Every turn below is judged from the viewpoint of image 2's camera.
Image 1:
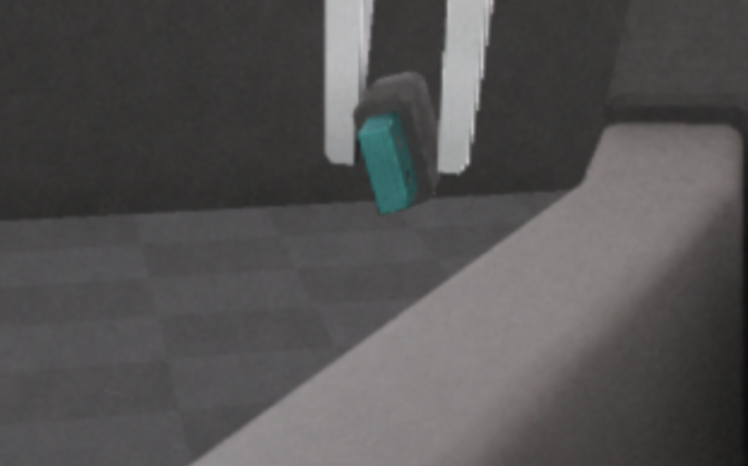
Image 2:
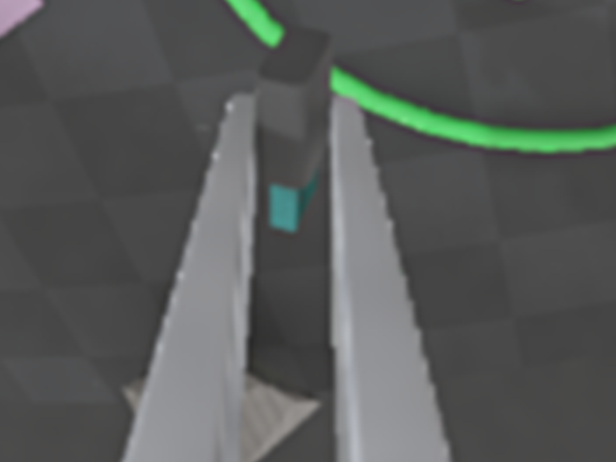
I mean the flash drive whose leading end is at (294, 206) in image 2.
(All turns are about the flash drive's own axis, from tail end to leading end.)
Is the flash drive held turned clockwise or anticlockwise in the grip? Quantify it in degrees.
19 degrees clockwise

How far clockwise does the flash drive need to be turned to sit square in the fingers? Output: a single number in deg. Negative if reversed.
-19
